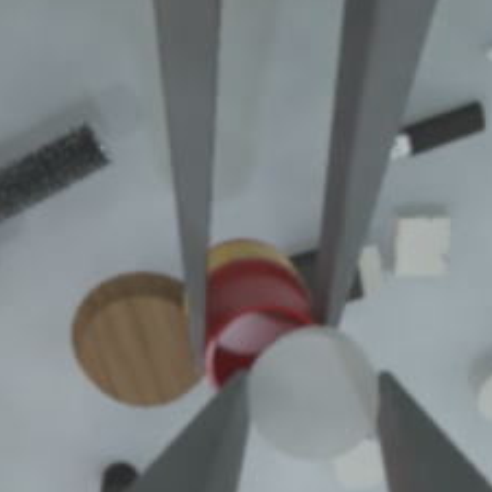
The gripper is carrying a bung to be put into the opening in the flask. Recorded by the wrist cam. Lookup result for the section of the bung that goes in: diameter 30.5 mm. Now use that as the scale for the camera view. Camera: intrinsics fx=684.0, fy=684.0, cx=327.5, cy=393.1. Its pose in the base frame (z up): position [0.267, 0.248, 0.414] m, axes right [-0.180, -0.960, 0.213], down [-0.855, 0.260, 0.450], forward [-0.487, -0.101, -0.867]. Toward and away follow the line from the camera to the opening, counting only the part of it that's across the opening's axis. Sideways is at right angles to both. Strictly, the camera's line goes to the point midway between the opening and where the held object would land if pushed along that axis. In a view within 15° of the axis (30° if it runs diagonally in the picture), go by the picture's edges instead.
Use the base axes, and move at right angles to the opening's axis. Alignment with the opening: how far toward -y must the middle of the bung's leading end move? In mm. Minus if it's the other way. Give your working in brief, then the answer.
Move to the right ≈ -13.1 mm, along [0.17, -0.99, -0.01]
Move away from the viewer ≈ -4.3 mm, along [-0.99, -0.17, -0.01]
y: -13.1 × -0.99 + -4.3 × -0.17 = 13.7 mm
Final answer: -13.7
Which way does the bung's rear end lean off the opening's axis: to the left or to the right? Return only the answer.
Left
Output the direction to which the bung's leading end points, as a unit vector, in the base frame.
[-0.21, -0.29, -0.93]
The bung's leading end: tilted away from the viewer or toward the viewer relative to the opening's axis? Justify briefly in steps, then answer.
Leading end at (323, 371)
20 mm back along its center line: (313, 394)
If it were straight, that would be at (341, 406)
The difference has a component of 18.6 px toward the viewer
At about 3.49 px/mm, that's 18.6 / 3.49 = 5.3 mm
Its rear end leans asin(5.3 / 20) = 15° that way, so its leading end points away from the viewer
Final answer: Away
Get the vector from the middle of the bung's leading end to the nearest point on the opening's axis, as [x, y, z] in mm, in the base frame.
[2.0, 13.7, 0.2]
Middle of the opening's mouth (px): (267, 361)
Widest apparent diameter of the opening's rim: 111 px
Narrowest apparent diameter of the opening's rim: 99 px
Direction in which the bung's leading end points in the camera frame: [0.12, -0.31, 0.94]
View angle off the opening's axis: 26 deg
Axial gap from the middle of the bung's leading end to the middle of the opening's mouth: 10.7 mm
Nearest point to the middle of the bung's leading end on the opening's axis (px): (273, 378)
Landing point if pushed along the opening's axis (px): (315, 355)
